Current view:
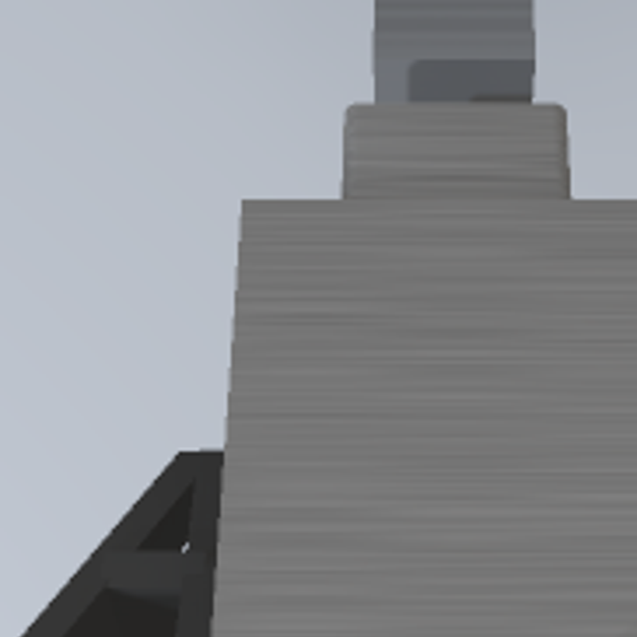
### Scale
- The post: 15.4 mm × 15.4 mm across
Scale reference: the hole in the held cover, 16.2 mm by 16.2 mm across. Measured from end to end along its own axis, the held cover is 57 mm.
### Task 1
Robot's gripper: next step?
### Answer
It's lined up and straight, so guide it straight on.
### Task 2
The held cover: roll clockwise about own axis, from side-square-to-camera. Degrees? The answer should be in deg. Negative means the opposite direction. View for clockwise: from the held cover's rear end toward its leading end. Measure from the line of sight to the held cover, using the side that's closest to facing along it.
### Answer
1
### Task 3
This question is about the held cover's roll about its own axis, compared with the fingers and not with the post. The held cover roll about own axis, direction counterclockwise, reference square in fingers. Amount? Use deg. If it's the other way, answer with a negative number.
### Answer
0
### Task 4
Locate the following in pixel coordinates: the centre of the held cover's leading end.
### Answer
[453, 177]
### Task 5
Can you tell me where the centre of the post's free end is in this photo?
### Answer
[453, 117]
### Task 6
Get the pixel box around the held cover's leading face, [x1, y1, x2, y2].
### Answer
[343, 100, 567, 246]
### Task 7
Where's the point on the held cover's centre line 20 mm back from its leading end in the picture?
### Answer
[455, 345]
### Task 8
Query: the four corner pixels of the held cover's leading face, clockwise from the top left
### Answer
[343, 100], [567, 100], [552, 246], [352, 246]
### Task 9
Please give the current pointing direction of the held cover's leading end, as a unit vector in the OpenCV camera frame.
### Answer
[0.00, -0.87, 0.49]
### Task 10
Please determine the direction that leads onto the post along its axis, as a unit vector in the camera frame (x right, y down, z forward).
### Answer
[0.00, -0.87, 0.49]
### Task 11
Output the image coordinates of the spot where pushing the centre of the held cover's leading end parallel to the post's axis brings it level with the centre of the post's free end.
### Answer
[453, 117]
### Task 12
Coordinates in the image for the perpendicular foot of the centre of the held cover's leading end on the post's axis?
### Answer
[453, 177]
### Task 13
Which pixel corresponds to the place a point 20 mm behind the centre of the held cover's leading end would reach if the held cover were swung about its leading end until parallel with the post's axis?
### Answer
[455, 345]
